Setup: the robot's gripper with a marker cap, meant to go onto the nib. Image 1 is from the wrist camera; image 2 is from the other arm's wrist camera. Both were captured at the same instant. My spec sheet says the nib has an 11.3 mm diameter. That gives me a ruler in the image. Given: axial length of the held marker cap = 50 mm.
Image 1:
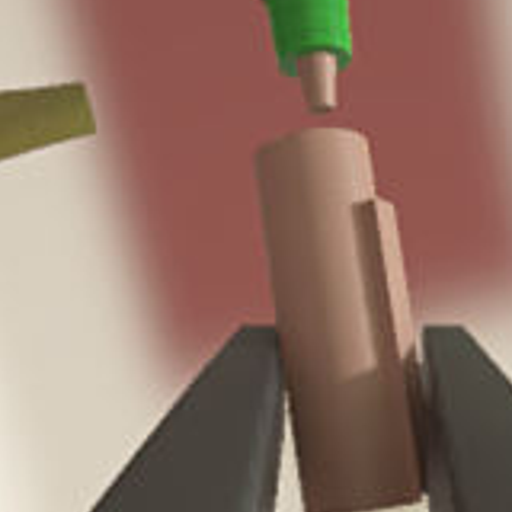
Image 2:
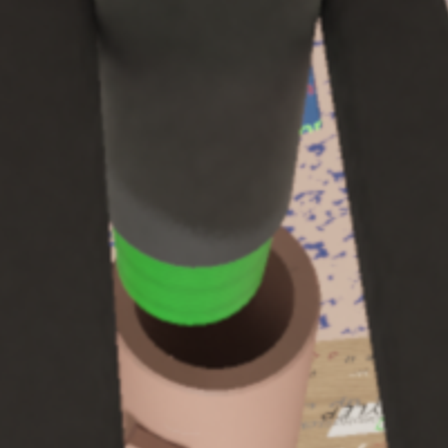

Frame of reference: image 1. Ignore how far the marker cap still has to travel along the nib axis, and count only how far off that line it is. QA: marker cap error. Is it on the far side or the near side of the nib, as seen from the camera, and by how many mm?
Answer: Far side, 2.2 mm
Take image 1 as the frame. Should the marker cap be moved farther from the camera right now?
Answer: No
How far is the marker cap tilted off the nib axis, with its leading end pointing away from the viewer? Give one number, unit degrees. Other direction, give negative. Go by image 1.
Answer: 0
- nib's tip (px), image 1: (322, 109)
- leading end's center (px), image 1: (309, 150)
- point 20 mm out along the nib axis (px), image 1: (343, 252)
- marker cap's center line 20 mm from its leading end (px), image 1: (330, 291)
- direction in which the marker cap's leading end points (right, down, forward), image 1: [-0.15, -0.98, 0.11]
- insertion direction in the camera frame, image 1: [-0.14, -0.98, 0.11]
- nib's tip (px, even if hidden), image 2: (187, 299)
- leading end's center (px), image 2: (213, 294)
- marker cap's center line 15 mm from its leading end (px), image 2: (207, 377)
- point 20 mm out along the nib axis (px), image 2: (181, 409)
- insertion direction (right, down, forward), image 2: [-0.01, -0.55, -0.83]
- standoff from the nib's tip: 4.5 mm
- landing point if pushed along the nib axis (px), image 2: (215, 266)
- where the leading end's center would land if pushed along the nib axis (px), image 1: (304, 118)
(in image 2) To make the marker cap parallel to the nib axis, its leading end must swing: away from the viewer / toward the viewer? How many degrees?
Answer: 0°
